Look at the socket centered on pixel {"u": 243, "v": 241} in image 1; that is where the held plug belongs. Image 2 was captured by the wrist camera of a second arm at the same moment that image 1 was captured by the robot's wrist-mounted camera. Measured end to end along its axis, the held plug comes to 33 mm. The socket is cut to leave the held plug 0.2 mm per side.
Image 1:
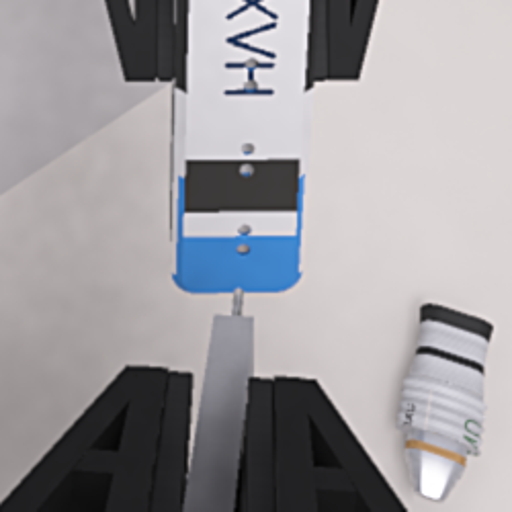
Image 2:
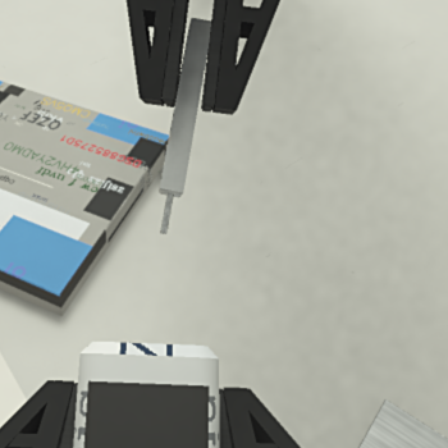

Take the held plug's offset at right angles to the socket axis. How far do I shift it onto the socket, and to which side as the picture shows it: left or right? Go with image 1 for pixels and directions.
1 mm to the right
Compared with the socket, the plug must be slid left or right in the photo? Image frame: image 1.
Right
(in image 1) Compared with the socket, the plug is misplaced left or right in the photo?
Left
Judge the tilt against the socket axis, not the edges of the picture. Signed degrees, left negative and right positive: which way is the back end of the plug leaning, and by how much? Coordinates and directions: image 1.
-7.7°
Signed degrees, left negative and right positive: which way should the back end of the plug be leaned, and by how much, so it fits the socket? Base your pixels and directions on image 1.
+7.7°
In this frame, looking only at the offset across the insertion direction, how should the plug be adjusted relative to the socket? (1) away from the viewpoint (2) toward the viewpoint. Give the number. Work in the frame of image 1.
1
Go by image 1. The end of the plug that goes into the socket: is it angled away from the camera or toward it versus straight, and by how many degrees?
Away from the camera, 8.6°
